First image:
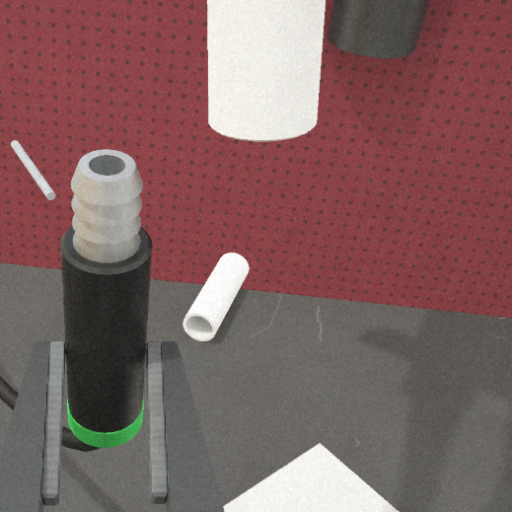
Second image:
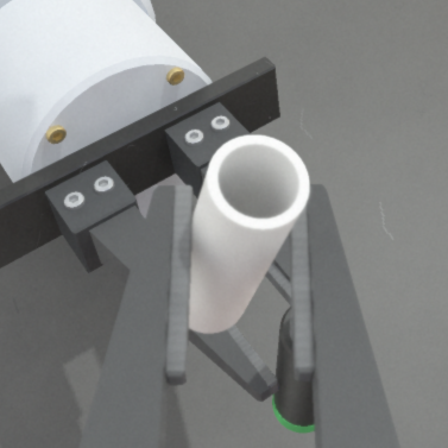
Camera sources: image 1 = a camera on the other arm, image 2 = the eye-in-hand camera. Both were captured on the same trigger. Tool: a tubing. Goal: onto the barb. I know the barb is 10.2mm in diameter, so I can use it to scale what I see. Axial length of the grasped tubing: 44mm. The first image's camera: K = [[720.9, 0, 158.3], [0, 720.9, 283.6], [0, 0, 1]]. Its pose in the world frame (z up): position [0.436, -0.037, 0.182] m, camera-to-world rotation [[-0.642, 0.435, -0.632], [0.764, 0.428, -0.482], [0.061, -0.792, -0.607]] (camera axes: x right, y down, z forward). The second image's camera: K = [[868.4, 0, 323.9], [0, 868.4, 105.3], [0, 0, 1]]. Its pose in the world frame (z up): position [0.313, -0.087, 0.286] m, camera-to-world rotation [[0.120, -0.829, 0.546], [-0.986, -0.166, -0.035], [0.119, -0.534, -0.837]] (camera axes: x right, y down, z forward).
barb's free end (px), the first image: x=107, y=165
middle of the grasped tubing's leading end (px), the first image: x=262, y=122
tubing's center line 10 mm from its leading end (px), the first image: x=264, y=38
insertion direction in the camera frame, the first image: [-0.05, 0.74, 0.68]
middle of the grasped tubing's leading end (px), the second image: x=208, y=295
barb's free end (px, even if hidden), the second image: x=320, y=300
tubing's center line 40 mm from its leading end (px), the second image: x=253, y=193
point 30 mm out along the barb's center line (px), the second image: x=334, y=218
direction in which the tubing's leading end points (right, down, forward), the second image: [-0.25, 0.51, 0.82]
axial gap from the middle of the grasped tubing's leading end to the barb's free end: 11.5 mm
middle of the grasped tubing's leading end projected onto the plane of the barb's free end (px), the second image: x=210, y=323
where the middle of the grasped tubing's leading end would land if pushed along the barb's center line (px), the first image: x=249, y=199

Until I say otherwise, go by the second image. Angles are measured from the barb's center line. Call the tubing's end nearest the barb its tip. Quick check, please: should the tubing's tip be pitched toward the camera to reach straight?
Yes

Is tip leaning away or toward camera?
away

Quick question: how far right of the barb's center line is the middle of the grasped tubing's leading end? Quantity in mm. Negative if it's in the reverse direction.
-19.5

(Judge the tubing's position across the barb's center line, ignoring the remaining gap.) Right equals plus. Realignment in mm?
19.5 mm

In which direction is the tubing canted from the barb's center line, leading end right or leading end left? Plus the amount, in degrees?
left, 10°

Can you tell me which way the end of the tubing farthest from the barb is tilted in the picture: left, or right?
Right

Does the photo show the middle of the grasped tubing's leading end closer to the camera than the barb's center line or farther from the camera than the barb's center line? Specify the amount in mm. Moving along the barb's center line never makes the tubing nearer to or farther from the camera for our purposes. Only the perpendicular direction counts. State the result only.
closer, 5.3 mm

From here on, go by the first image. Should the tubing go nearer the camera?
No
